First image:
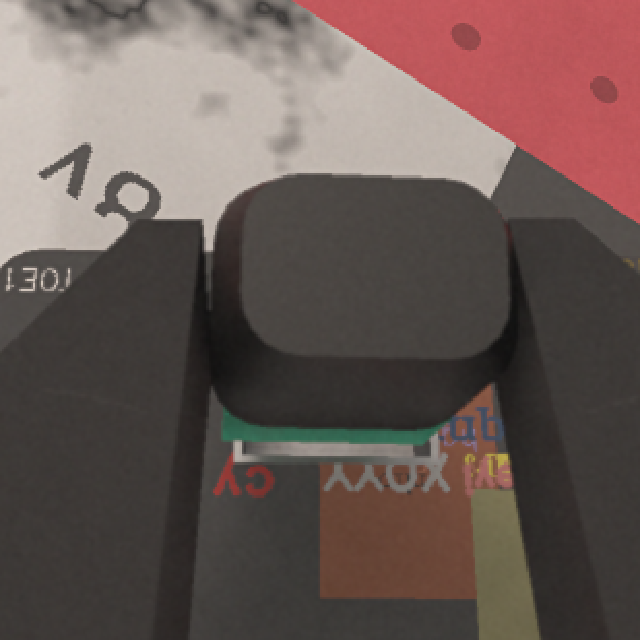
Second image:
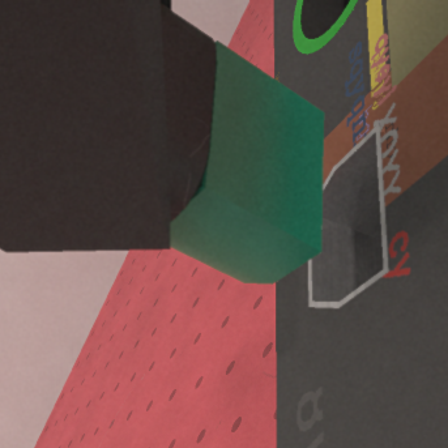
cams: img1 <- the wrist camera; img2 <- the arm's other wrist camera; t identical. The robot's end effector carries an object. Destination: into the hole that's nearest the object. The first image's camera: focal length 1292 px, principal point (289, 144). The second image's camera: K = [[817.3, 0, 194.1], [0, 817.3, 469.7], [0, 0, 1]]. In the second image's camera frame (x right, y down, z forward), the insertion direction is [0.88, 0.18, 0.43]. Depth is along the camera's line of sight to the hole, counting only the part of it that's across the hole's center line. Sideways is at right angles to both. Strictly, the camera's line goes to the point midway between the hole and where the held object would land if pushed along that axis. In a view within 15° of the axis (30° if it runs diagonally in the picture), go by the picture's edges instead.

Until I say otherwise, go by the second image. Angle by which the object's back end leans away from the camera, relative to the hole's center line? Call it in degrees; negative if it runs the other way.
-4

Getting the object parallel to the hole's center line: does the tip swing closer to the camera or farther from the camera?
closer

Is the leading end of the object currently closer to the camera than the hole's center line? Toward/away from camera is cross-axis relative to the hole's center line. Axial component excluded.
yes

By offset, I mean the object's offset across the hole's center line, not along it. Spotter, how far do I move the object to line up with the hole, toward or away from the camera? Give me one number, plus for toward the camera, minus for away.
-2.4 mm

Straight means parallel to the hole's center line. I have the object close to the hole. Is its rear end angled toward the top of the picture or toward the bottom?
Top
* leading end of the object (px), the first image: (322, 372)
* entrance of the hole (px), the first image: (335, 391)
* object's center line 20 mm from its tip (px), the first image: (343, 330)
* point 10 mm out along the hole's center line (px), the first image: (340, 361)
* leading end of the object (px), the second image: (284, 210)
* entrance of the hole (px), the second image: (343, 228)
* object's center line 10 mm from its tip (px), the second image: (221, 174)
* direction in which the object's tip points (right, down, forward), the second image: [0.81, 0.26, 0.52]
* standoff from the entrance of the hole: 10.5 mm
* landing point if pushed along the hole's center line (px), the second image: (350, 235)
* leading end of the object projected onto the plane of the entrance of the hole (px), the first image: (318, 403)
